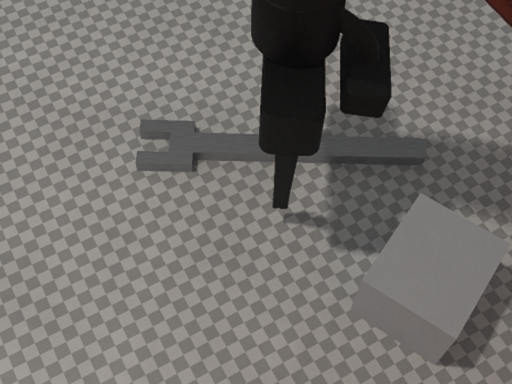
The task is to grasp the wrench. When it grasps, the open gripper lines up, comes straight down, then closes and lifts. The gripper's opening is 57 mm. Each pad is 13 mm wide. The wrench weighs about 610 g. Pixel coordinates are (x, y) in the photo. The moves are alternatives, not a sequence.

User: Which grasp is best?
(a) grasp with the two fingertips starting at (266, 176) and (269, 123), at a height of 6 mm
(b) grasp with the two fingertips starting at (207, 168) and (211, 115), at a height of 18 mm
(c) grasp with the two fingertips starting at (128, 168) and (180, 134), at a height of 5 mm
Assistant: (a)
